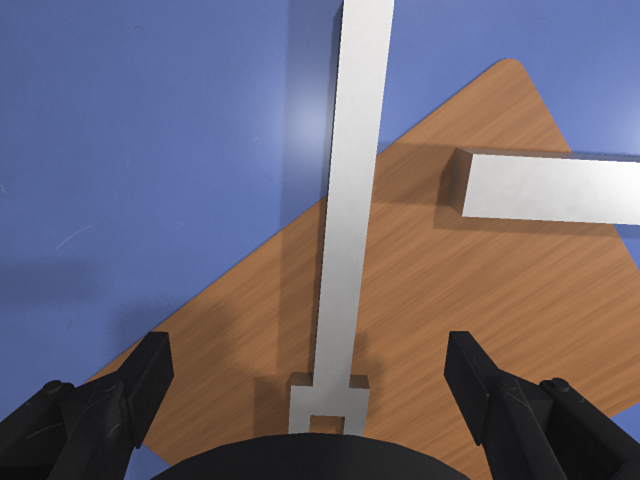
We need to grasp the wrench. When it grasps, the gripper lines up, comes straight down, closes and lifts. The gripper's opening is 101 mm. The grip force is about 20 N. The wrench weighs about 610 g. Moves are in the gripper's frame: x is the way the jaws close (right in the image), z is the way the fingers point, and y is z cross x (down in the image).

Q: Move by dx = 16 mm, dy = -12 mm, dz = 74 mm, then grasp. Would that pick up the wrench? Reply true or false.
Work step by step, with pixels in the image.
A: Open fingertips: [245, 250] and [436, 250]
Their height above the table: 8 mm
Way in: clear.
The fingers overlap it by 4 mm from their tips.
Width at the pads: 21 mm
Once gripped, the pads press on it head-on.
Weight: about 610 g
Center of mass: [340, 280], 18 mm horizontally from the middle of where it's gripped
The pads can hold that.
Answer: true

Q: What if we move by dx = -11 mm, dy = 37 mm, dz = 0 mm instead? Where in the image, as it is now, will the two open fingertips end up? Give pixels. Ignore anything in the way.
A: [154, 433] and [408, 431]
